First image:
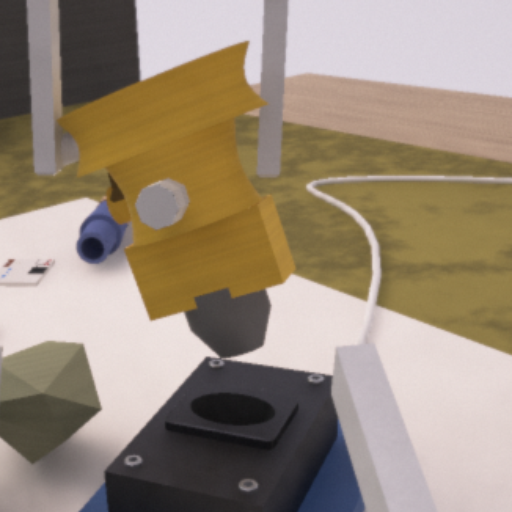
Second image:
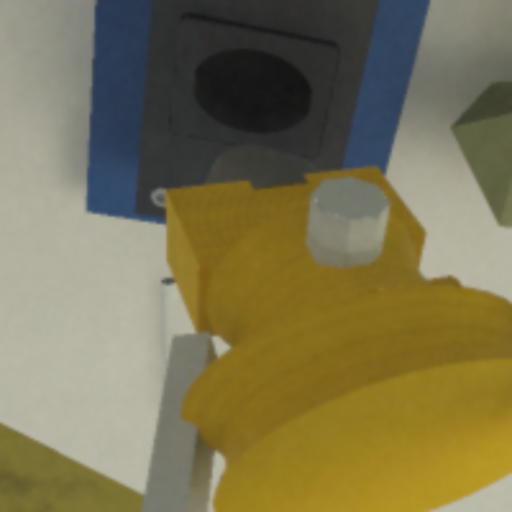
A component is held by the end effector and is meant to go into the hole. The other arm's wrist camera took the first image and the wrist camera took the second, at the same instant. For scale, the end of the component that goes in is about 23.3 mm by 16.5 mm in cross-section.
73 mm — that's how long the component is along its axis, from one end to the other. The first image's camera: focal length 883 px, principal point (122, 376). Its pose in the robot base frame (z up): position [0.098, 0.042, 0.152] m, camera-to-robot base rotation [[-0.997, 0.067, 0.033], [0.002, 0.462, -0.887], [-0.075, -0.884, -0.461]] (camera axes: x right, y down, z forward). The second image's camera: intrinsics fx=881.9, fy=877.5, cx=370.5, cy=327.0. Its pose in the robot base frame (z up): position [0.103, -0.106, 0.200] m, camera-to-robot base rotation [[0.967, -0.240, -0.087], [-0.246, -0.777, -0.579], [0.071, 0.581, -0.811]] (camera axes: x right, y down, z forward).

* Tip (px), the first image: (241, 350)
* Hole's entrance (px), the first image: (232, 408)
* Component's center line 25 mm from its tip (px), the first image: (211, 263)
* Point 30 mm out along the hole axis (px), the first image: (230, 305)
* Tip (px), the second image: (246, 165)
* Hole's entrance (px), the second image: (252, 92)
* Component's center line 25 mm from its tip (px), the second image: (290, 242)
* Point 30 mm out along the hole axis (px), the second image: (246, 157)
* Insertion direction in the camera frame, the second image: [-0.07, -0.58, 0.81]
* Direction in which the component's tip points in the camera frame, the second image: [-0.39, -0.65, 0.65]
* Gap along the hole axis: 13 mm
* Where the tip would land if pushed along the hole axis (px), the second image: (248, 137)
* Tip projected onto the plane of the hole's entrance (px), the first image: (242, 392)

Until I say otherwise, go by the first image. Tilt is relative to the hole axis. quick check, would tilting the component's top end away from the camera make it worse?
yes

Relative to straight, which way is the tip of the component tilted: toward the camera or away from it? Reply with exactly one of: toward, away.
toward

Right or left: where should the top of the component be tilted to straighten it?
right

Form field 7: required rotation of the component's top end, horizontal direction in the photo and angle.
Right, 18°

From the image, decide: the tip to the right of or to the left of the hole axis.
Right

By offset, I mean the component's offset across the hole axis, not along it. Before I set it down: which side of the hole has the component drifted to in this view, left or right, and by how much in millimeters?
Right, 3 millimeters

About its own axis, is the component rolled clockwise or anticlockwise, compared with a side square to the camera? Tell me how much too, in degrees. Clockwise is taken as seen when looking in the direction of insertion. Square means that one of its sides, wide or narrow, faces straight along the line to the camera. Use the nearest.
20° clockwise

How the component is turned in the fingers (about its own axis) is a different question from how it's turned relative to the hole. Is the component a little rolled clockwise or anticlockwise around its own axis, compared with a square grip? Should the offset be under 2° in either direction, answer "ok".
Clockwise

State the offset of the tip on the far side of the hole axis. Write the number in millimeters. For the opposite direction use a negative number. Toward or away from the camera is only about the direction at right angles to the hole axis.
9

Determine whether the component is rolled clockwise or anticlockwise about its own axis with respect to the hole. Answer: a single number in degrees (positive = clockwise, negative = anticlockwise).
-7
